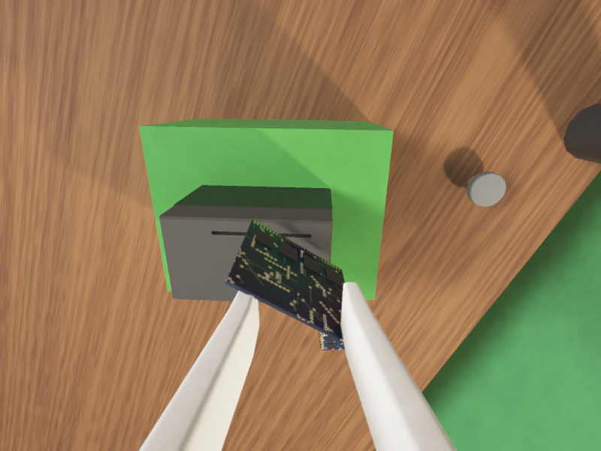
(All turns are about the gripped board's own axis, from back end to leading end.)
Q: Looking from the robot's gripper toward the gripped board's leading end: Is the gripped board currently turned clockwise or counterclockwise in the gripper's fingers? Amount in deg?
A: 31° clockwise

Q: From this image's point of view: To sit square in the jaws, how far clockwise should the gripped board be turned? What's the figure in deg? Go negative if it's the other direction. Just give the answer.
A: -31

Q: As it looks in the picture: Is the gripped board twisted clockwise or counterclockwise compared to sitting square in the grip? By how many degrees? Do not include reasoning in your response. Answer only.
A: 31° clockwise
